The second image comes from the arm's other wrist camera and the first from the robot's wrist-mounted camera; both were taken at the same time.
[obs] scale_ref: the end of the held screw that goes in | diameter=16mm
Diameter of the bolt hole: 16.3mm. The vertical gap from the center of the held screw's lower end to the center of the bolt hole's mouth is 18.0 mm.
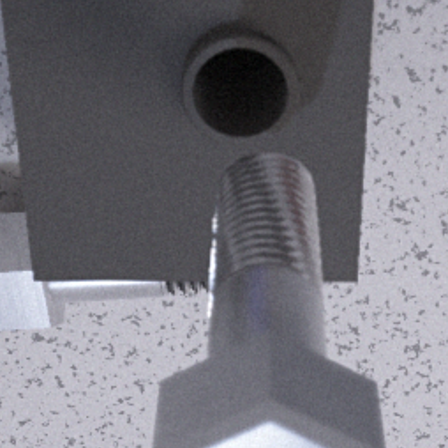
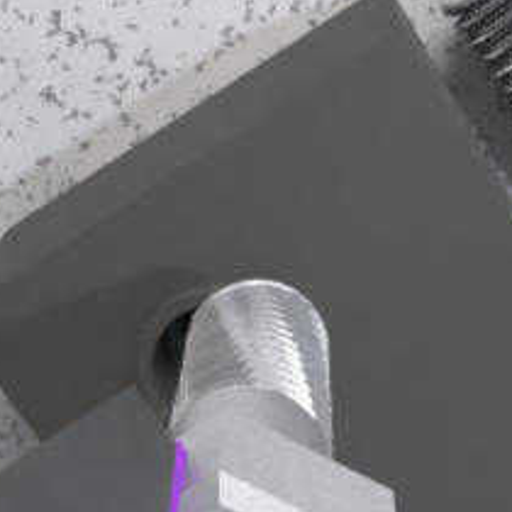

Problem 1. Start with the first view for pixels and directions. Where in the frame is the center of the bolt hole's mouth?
(240, 93)
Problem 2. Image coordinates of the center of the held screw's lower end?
(265, 192)
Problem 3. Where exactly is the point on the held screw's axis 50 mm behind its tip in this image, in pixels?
(267, 380)
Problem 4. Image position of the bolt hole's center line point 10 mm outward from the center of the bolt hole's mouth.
(239, 118)
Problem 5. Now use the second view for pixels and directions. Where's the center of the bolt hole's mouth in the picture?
(217, 368)
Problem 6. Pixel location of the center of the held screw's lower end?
(258, 346)
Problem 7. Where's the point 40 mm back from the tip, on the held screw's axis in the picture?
(245, 483)
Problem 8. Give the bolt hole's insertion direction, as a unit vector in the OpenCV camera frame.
[0.01, -0.45, 0.89]
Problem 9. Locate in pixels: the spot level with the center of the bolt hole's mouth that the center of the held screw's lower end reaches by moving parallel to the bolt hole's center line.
(262, 299)
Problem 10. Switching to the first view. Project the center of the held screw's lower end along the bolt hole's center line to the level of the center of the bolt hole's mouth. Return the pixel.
(265, 144)
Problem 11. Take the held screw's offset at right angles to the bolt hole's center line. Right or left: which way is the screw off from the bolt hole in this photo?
It's off to the right.
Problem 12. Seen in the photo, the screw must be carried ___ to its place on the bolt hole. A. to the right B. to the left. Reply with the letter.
B
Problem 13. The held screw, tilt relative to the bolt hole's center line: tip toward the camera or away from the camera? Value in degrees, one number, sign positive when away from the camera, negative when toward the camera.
0
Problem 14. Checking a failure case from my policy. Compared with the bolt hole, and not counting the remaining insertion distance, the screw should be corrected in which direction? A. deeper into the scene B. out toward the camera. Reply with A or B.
B
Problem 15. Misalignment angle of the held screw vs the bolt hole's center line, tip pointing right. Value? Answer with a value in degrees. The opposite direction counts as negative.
0
